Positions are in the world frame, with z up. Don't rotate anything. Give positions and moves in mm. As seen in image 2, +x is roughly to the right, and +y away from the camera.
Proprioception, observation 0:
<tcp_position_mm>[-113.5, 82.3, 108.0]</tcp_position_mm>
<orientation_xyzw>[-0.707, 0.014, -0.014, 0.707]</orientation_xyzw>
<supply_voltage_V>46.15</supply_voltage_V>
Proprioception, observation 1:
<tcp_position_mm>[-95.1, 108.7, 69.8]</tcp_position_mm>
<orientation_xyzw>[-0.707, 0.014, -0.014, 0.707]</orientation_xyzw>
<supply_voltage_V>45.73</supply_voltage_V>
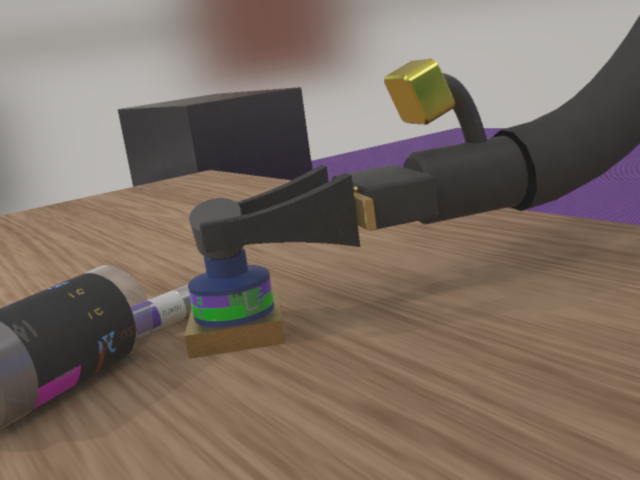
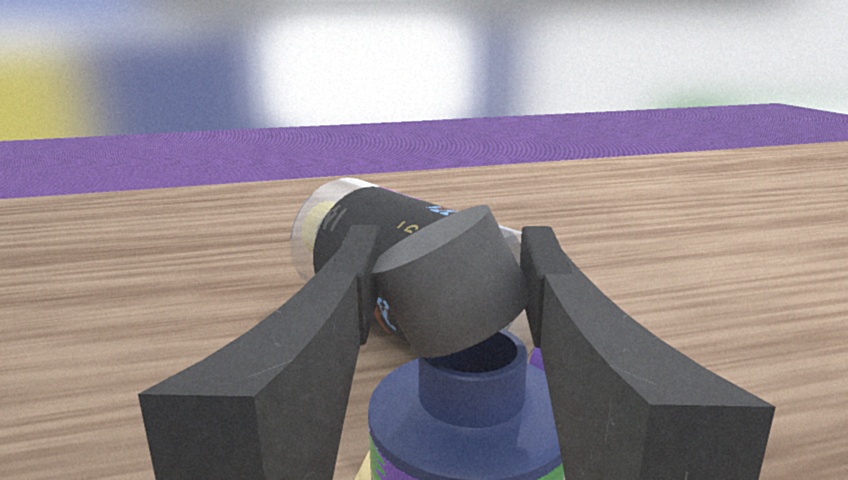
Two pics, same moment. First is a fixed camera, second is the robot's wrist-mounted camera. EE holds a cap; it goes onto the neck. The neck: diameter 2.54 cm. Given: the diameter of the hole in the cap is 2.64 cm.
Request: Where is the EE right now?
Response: [-95.1, 108.7, 69.8]

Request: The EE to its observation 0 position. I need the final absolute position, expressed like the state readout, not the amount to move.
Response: [-113.5, 82.3, 108.0]

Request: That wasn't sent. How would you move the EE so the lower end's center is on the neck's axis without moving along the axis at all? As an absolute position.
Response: [-94.9, 108.3, 69.8]
